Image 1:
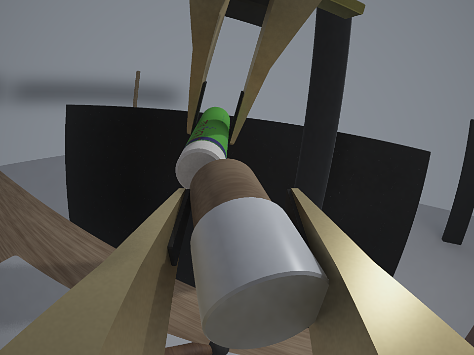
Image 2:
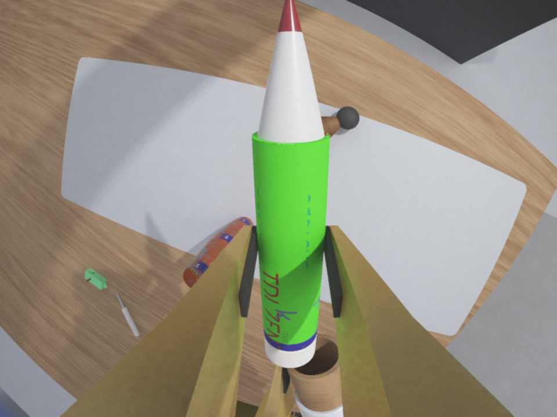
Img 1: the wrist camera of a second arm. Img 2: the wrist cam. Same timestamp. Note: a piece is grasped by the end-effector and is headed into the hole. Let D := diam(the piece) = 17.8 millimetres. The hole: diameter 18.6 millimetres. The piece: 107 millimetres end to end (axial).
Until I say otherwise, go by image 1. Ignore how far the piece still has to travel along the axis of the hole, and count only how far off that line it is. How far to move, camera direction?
4.8 mm away from the camera.
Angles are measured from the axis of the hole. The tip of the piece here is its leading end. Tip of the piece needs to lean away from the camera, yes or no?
Yes
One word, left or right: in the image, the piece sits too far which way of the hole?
left
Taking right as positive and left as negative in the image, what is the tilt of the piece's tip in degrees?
-12°
